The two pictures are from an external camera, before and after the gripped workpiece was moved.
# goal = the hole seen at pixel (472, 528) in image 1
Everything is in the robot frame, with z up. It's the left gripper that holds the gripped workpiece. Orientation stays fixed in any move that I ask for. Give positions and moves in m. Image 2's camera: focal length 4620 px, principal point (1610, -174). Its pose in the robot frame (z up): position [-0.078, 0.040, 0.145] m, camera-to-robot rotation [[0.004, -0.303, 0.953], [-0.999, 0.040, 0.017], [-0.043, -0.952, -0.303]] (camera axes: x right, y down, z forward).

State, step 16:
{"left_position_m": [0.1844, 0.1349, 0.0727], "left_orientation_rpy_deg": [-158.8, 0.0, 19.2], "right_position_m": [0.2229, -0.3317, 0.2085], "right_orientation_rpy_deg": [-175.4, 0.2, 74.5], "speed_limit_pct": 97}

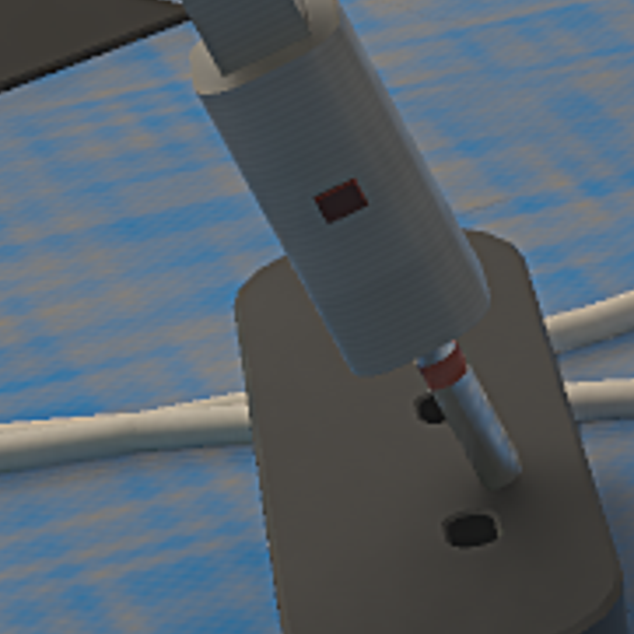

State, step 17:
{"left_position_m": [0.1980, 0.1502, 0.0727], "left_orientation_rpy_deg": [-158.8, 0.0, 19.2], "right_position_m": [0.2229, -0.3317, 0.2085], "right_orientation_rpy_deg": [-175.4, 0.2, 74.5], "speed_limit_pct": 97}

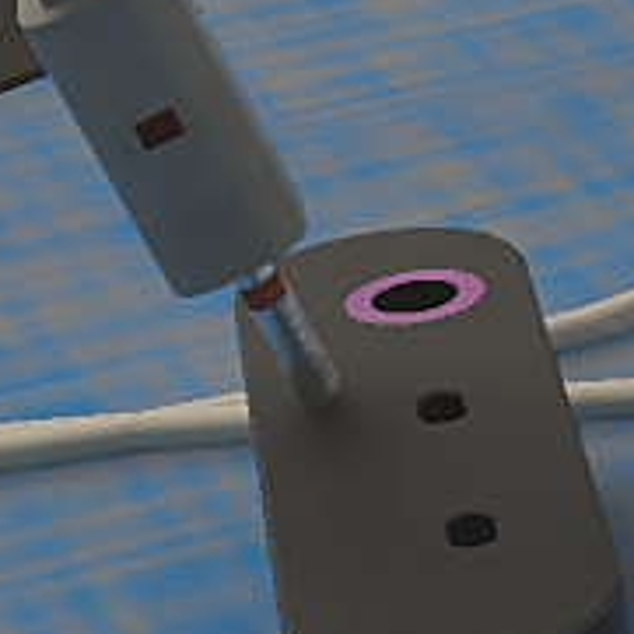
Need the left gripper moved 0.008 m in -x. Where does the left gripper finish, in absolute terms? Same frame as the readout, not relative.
[0.1900, 0.1502, 0.0727]

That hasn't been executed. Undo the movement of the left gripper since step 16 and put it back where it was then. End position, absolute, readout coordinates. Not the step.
[0.1844, 0.1349, 0.0727]
